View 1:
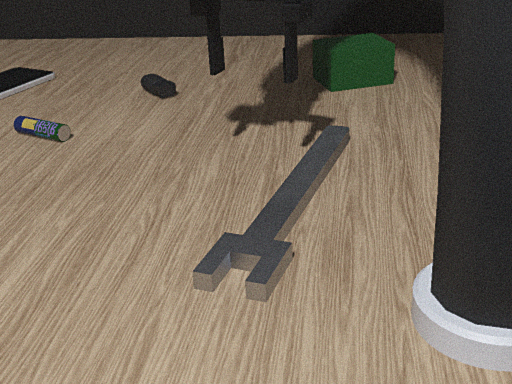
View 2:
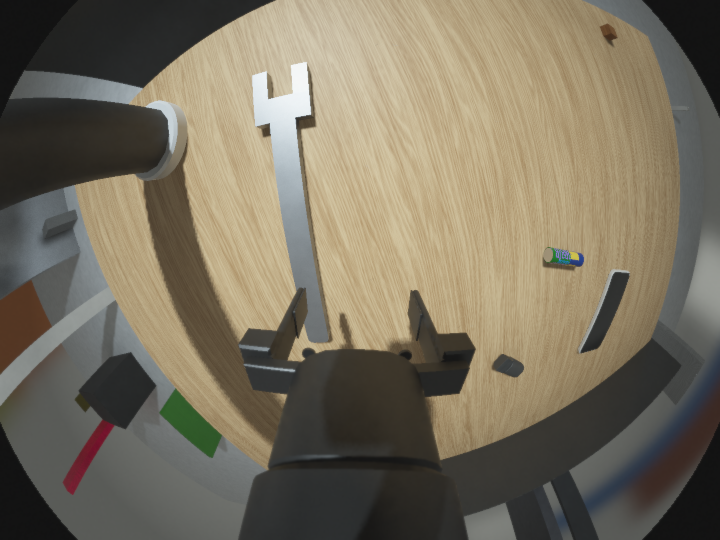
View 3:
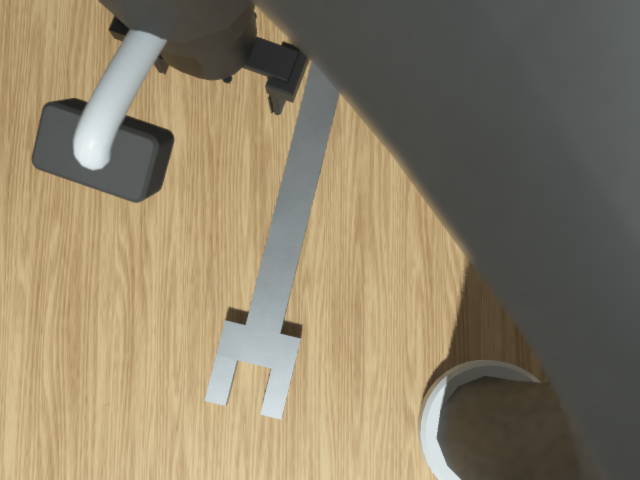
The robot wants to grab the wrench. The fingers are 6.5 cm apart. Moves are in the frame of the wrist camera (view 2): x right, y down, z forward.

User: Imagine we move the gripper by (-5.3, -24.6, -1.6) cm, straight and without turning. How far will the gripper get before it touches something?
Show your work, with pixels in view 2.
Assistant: Path of the gripper's tip: (357, 301) to (301, 23)
Height above the table: 8.6 cm to 1.0 cm
Nothing is in the way.
Answer: All the way
